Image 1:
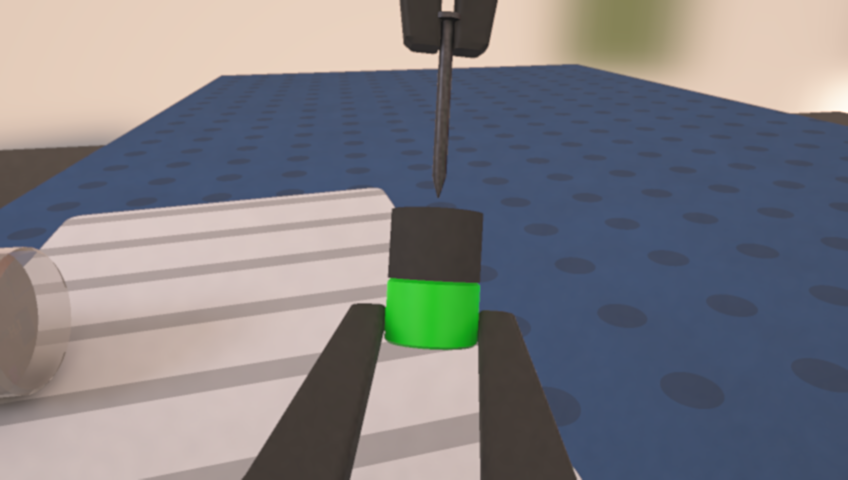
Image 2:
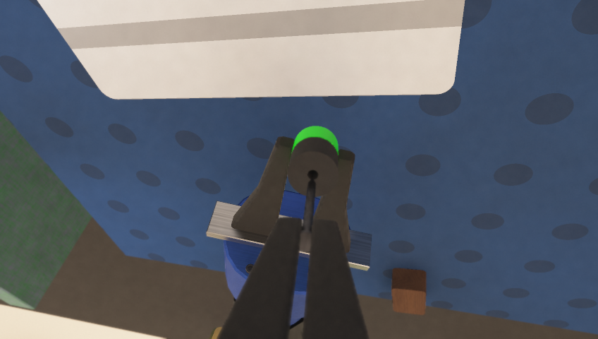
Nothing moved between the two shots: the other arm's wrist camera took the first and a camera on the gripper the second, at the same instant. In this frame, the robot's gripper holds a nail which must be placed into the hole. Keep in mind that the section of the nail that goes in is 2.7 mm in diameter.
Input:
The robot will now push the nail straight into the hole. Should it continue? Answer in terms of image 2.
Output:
Yes. It's lined up and straight, so slide it straight in.
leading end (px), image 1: (438, 197)
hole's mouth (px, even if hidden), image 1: (437, 211)
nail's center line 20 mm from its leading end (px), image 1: (443, 91)
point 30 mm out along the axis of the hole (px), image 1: (446, 51)
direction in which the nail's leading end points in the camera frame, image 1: [-0.06, 1.00, -0.05]
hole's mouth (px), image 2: (312, 174)
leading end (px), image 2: (312, 178)
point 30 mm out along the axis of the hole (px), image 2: (307, 227)
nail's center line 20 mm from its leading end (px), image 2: (308, 211)
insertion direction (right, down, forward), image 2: [0.08, -0.44, 0.89]
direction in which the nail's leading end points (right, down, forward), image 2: [0.08, -0.44, 0.89]
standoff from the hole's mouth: 2.6 mm
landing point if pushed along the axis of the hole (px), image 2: (312, 174)
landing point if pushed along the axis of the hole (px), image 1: (437, 211)
